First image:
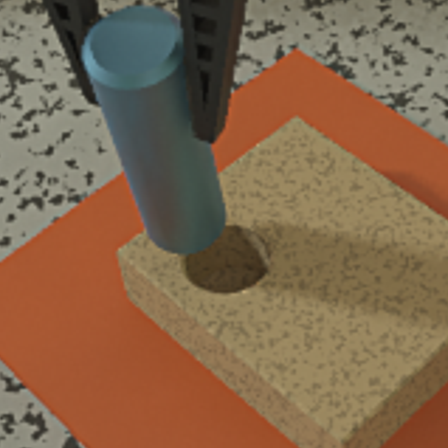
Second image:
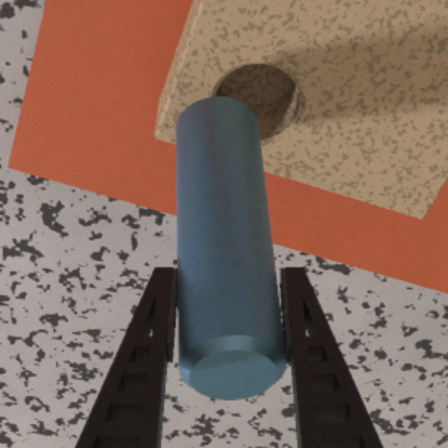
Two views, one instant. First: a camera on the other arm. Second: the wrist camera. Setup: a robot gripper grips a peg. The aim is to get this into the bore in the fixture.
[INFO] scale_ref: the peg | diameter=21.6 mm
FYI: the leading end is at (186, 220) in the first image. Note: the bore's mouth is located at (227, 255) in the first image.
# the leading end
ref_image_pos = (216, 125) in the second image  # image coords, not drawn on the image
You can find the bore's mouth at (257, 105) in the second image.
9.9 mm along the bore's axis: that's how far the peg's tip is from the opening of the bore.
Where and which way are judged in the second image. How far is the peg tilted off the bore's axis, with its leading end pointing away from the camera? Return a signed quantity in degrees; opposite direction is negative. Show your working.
If it were straight, the peg would be seen about 29° from end-on
It's seen about 40° from end-on
Its rear end leans 40 - 29 = 11° further from the camera, so its leading end points nearer to the camera
Answer: -11

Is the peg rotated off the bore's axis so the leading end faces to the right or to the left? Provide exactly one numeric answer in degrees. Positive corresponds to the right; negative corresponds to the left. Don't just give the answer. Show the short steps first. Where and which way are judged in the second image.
Leading end at (216, 125)
50 mm back along its center line: (226, 271)
If it were straight, that would be at (214, 240)
The difference has a component of 11.3 px to the right
At about 4.63 px/mm, that's 11.3 / 4.63 = 2.4 mm
Its rear end leans asin(2.4 / 50) = 3° that way, so its leading end points to the left
Answer: -3
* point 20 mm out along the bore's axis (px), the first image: (221, 207)
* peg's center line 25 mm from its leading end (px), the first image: (171, 172)
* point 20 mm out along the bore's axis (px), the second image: (259, 142)
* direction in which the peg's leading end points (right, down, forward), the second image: [-0.05, -0.73, 0.68]
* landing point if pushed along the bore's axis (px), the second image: (217, 107)
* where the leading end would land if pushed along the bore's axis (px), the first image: (190, 244)

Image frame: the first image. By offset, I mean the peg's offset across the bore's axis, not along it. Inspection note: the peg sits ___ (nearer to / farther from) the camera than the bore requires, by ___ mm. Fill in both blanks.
Farther from, 5.6 mm

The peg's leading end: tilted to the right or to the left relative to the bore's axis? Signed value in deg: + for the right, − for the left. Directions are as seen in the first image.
3

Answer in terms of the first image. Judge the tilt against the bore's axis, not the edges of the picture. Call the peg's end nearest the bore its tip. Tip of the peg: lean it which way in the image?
Left
